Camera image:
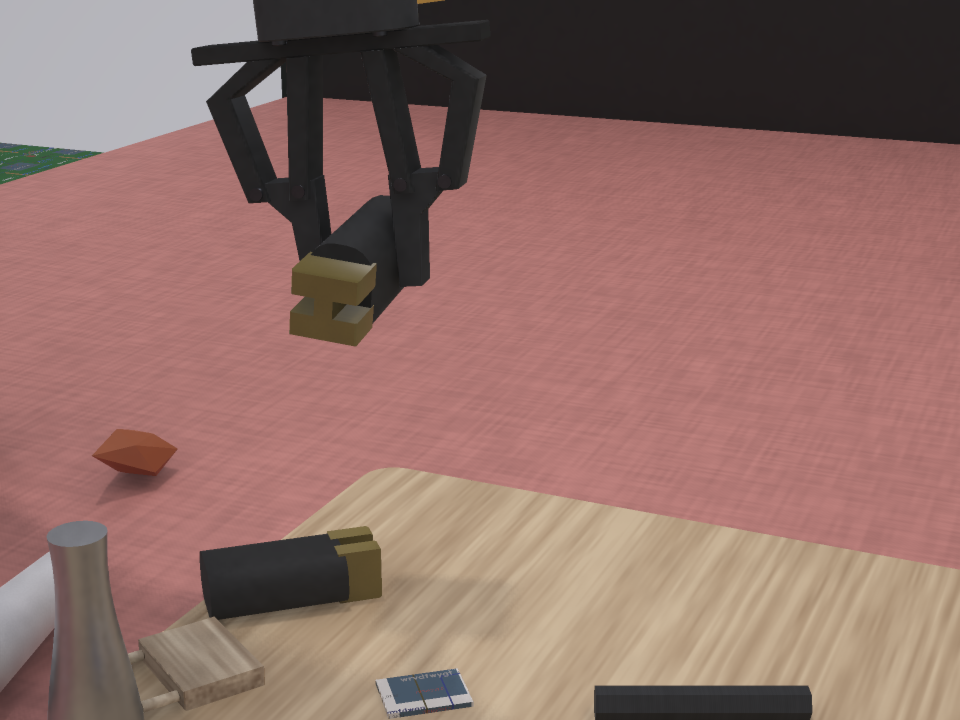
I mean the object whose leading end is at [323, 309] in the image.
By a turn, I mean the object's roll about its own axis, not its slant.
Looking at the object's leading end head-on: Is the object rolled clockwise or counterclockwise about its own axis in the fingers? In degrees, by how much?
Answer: clockwise, 12°

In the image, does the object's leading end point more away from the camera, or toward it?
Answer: toward

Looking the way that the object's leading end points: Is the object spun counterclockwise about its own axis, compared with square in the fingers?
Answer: yes

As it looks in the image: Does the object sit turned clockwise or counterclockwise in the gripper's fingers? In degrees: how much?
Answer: clockwise, 12°

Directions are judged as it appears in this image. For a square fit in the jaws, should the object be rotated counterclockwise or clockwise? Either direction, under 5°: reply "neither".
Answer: counterclockwise
